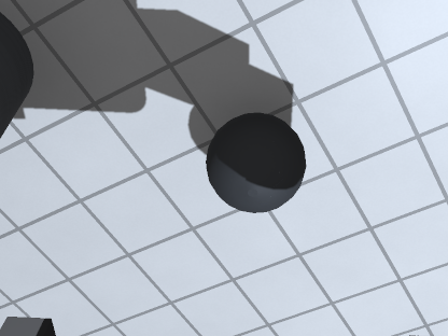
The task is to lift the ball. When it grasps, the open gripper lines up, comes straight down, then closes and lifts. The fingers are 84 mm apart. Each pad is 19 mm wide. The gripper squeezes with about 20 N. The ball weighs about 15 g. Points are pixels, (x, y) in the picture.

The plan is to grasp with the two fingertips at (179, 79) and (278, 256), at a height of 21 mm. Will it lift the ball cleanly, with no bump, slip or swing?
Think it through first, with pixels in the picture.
Way in: clear.
The fingers overlap it by 16 mm from their tips.
Width at the pads: 34 mm
Once gripped, the pads press on it about 10° from head-on.
Weight: about 15 g
Center of mass: (256, 162), 8 mm horizontally from the middle of where it's gripped
The pads can hold that.
Answer: Yes.
